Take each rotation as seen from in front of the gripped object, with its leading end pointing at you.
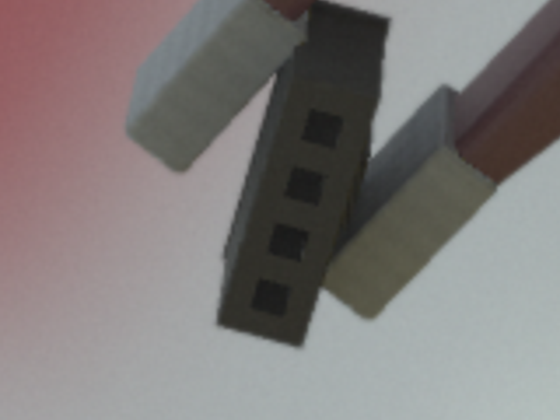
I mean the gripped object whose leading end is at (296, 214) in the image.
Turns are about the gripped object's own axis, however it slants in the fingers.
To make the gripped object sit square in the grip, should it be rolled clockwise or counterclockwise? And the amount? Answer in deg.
clockwise, 24°

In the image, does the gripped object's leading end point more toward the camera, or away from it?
toward

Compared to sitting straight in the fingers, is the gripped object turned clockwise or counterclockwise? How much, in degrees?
counterclockwise, 24°
